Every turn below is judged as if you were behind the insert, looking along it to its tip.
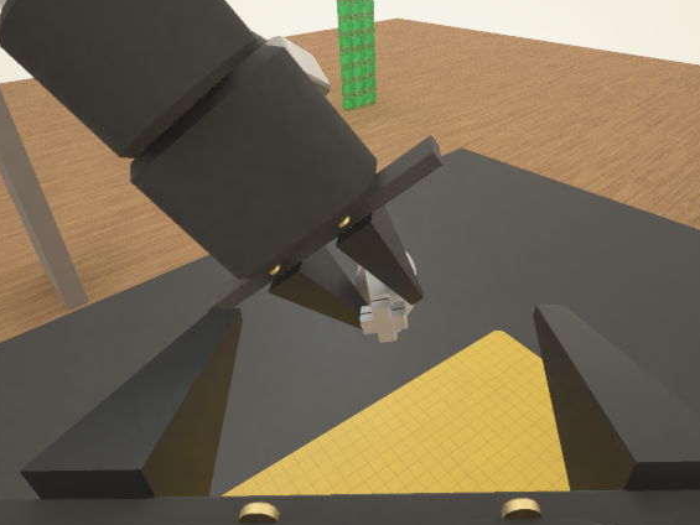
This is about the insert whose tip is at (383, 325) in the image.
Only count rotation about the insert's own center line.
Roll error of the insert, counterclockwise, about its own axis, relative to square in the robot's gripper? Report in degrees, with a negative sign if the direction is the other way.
26.3
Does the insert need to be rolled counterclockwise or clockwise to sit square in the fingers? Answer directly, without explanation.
clockwise
